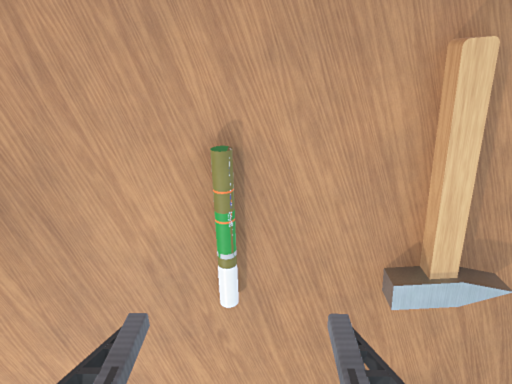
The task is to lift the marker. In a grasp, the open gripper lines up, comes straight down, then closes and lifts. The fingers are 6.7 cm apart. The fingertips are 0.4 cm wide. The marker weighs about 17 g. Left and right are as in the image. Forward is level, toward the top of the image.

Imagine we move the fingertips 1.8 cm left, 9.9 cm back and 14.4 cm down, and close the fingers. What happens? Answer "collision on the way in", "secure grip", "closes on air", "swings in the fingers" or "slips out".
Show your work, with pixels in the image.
Open fingertips: (193, 284) and (269, 285)
Their height above the table: 0.5 cm
Way in: clear.
The fingers overlap it by 1.1 cm from their tips.
Width at the pads: 1.5 cm
Once gripped, the pads press on it head-on.
Weight: about 17 g
Center of mass: (225, 232), 5.4 cm horizontally from the middle of where it's gripped
The pads can hold that.
Answer: secure grip
